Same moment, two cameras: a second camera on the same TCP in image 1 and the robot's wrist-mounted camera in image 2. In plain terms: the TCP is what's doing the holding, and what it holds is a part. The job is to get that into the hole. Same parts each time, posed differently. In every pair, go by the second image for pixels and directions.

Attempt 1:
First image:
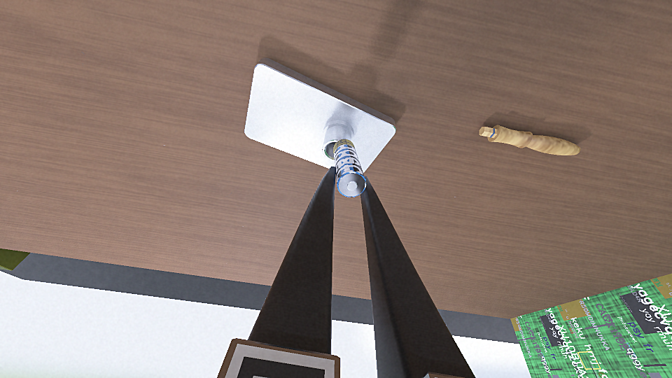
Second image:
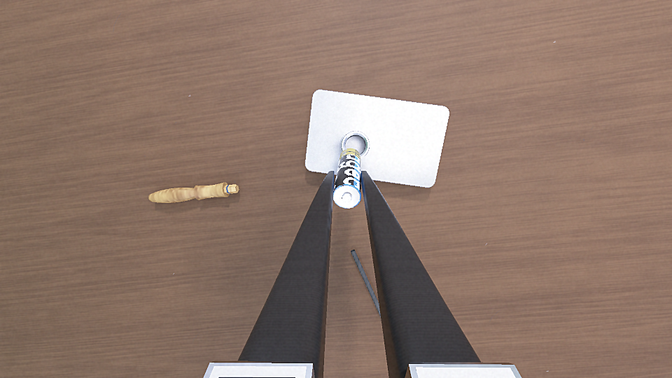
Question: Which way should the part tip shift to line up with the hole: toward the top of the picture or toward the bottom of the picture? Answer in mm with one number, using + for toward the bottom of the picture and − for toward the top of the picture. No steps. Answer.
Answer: -8.5

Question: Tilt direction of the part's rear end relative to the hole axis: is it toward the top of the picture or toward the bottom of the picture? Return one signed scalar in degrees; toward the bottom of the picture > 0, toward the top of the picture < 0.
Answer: 21.0

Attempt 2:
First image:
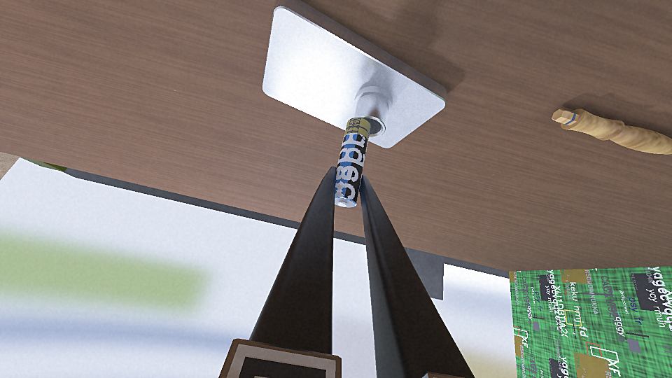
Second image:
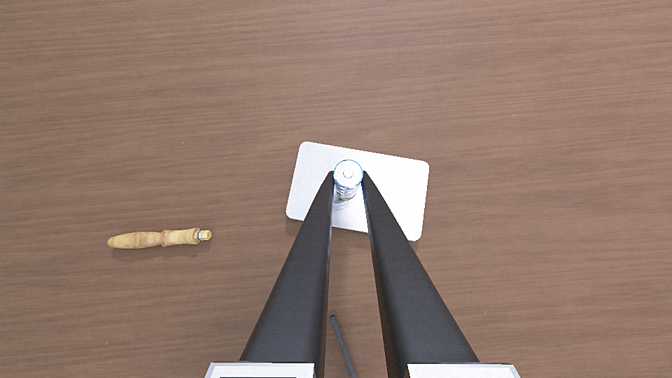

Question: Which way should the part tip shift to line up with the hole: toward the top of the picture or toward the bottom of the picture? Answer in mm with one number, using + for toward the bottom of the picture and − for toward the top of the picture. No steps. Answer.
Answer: 0.1

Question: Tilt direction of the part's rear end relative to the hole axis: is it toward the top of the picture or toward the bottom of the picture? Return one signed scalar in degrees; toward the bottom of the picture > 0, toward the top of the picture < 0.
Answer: 0.0

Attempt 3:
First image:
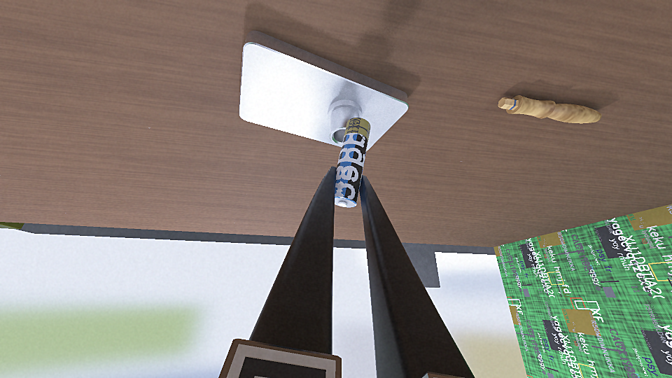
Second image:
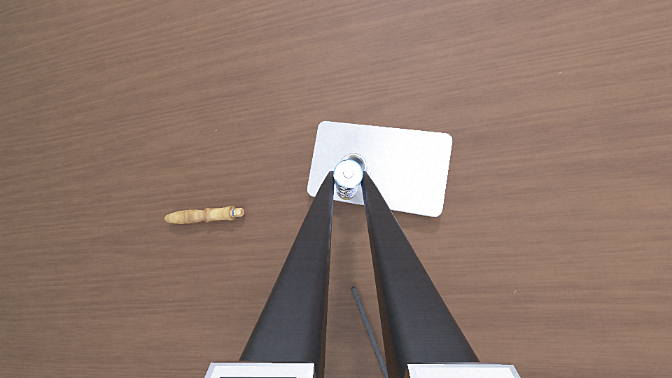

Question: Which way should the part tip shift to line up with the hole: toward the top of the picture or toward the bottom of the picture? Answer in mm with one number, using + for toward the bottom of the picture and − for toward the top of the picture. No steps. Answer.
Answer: -16.3

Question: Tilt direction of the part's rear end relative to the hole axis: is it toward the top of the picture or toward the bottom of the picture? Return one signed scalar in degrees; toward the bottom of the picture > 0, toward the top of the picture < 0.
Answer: -4.3

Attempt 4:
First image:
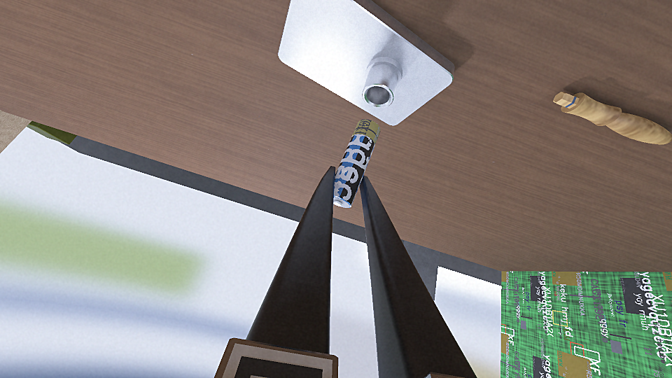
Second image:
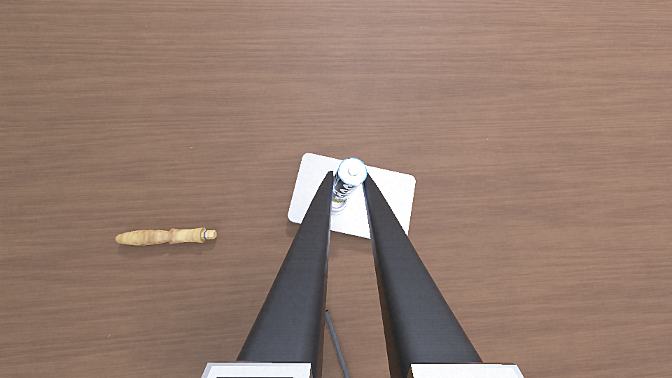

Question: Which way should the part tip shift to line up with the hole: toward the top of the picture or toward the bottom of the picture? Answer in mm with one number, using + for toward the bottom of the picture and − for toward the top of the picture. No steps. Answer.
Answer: 0.1

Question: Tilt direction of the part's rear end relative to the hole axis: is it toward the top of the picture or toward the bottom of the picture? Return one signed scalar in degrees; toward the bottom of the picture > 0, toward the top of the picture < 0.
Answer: -2.1
